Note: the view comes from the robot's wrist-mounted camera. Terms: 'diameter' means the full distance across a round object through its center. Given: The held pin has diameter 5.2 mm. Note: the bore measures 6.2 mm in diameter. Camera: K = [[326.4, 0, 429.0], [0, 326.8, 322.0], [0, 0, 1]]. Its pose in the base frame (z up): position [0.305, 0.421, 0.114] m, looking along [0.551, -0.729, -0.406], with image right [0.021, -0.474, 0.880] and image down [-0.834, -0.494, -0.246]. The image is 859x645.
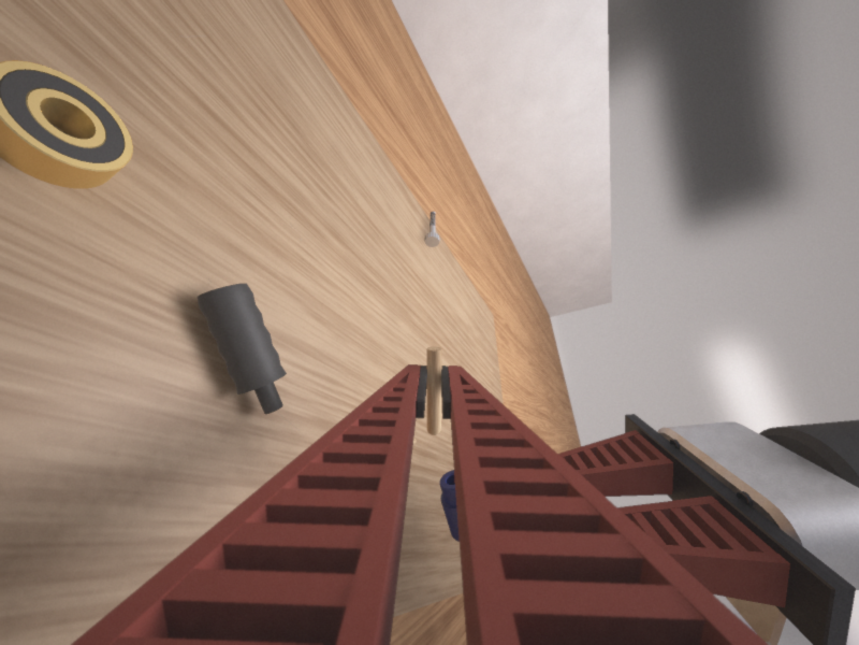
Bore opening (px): (453,478)
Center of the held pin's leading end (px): (433,434)
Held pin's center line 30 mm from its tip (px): (434,356)
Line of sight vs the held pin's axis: 60 deg
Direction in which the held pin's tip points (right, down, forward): [0.00, 0.98, 0.20]
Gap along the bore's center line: 26.6 mm
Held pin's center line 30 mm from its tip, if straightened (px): (411,358)
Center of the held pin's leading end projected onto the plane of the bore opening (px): (452,496)

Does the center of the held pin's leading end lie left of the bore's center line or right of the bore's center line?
Left

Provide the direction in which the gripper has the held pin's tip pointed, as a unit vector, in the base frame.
[-0.71, -0.63, -0.32]

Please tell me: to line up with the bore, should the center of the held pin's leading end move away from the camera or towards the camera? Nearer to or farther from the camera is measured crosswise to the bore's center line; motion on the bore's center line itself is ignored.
Away

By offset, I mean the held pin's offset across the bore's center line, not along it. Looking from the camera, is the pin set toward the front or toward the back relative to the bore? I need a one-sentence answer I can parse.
It is set toward the front.

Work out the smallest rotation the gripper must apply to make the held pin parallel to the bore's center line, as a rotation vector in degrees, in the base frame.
[-11, 10, 5]

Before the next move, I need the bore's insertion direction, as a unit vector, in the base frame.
[-0.68, -0.73, -0.07]

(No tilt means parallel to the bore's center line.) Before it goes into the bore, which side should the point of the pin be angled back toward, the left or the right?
It should be angled back toward the right.

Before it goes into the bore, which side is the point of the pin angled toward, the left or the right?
It's angled toward the left.

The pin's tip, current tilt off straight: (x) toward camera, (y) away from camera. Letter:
y

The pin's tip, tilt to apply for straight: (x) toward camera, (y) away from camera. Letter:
x

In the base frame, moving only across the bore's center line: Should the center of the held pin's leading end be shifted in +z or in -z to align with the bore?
-z
